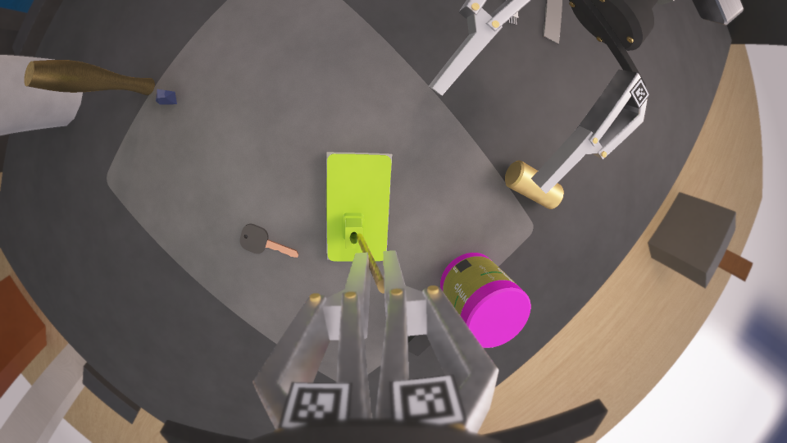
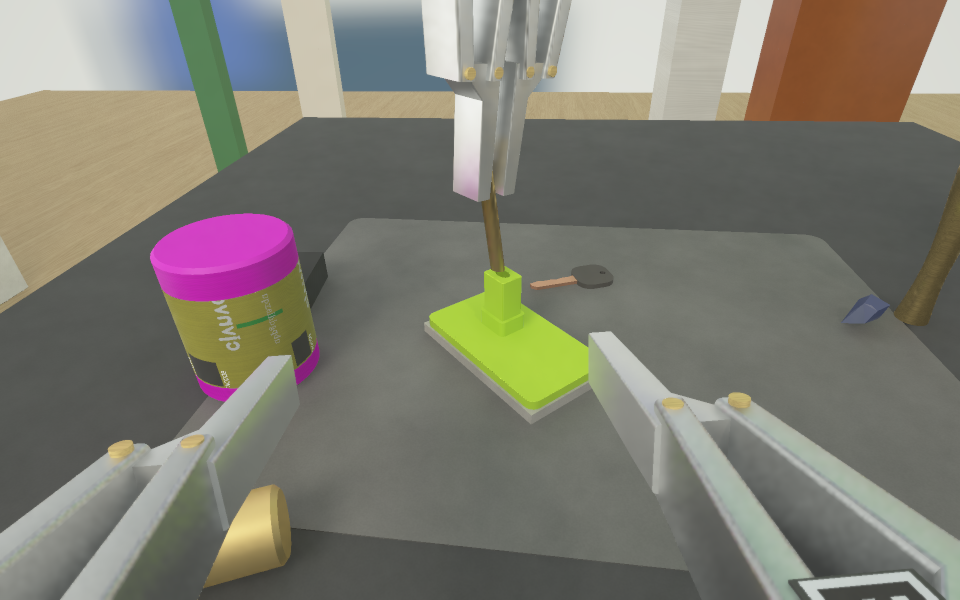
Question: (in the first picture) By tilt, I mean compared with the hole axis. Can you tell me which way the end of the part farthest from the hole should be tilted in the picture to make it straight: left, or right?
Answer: Left
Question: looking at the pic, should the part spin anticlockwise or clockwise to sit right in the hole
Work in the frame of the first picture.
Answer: clockwise
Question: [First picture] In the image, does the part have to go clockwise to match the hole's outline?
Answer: Yes.
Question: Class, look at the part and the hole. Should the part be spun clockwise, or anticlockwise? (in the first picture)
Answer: clockwise
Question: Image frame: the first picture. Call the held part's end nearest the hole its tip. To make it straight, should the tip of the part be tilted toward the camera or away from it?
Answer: The tip should be tilted 2° away from the camera.
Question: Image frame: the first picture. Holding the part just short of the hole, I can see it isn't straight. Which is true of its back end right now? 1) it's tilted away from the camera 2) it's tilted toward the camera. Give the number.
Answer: 1
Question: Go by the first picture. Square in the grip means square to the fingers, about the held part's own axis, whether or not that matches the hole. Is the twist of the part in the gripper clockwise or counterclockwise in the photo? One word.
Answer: counterclockwise
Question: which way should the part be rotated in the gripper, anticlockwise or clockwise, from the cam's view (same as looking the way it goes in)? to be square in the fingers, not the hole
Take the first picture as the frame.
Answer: clockwise
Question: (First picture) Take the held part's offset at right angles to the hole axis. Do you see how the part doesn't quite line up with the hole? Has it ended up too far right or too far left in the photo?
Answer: It's ended up too far right.
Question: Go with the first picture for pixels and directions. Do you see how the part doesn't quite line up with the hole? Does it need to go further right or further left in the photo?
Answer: It needs to go further left.
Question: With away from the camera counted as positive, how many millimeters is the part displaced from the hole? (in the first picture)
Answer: -1 mm
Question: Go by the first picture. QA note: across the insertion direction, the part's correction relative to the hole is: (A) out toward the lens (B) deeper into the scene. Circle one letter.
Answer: B
